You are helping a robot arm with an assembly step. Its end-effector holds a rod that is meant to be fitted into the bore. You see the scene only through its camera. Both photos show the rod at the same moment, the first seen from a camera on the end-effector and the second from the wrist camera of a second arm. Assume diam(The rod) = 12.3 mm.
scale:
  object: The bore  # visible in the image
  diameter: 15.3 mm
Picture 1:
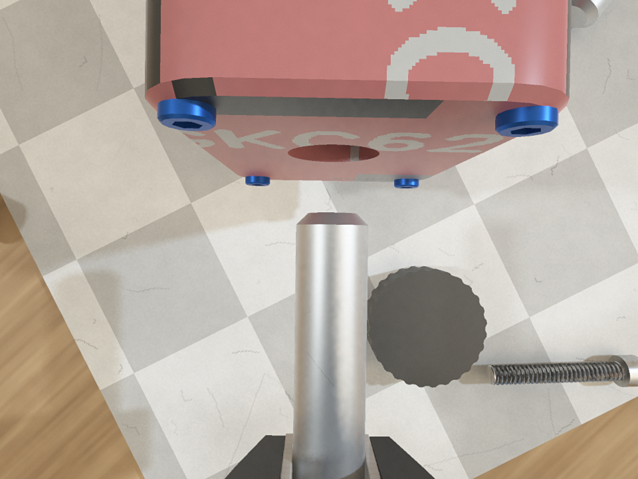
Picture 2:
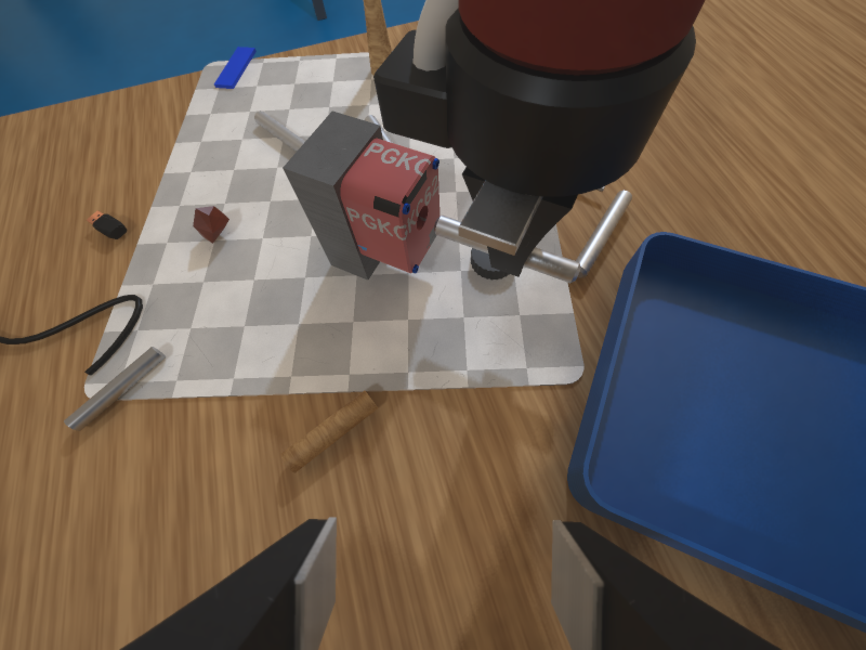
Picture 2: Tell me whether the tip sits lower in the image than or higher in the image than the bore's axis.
lower

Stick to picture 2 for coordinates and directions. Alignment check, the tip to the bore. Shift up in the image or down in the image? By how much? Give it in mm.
up, 0.6 mm

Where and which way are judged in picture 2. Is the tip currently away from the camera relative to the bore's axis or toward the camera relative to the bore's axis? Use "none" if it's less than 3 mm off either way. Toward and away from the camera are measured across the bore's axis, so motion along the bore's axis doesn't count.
none

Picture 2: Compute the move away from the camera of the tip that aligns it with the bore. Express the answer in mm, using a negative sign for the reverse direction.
-0.8
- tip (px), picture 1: (332, 213)
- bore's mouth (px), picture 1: (333, 154)
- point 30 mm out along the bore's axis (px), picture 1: (330, 332)
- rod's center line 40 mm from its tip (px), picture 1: (328, 446)
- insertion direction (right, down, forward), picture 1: [0.02, -1.00, -0.01]
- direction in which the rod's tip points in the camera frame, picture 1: [0.01, -1.00, -0.01]
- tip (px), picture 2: (436, 224)
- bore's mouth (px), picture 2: (422, 217)
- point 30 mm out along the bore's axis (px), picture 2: (467, 233)
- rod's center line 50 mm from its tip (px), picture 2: (513, 251)
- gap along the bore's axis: 9.9 mm
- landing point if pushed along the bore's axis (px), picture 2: (422, 219)
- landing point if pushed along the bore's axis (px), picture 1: (333, 155)

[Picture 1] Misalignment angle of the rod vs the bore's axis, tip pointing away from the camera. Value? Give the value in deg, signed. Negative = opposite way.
0

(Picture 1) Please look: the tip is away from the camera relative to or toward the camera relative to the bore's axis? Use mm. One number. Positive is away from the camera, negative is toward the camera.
1.0

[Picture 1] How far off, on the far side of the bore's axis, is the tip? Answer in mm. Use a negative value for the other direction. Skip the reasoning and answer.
1.0
